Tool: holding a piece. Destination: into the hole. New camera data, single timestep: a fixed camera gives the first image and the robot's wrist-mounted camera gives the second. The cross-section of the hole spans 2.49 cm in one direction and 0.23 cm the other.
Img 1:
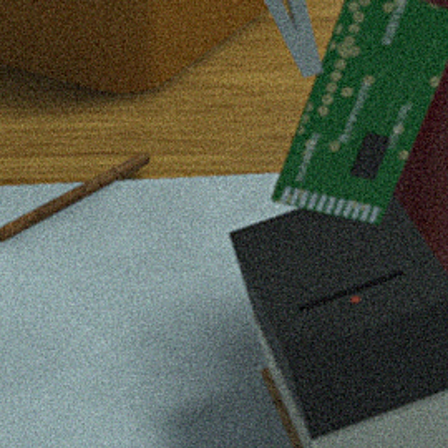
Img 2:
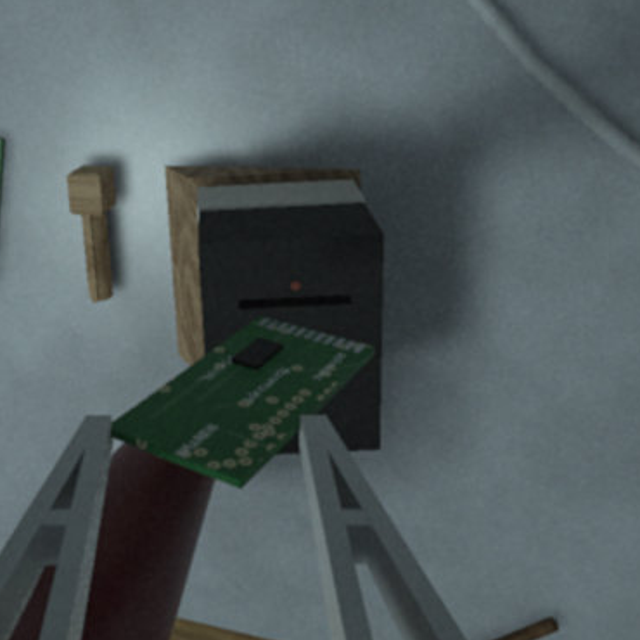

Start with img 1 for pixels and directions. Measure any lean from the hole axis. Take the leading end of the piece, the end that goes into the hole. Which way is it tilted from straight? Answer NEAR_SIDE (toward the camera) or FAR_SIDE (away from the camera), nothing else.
NEAR_SIDE
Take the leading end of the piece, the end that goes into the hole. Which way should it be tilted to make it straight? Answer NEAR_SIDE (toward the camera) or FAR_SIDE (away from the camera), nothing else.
FAR_SIDE
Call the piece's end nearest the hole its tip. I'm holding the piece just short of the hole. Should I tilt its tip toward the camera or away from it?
Away from the camera.
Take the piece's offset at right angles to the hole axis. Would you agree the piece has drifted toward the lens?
Yes
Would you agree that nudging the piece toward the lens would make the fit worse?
Yes
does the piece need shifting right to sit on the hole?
yes
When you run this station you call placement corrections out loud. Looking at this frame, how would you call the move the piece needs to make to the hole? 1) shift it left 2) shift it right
2
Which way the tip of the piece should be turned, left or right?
It should be turned to the right.
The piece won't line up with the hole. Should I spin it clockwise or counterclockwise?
Spin it 3.1° counterclockwise.
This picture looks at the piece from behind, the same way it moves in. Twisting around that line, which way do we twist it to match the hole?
Counterclockwise.
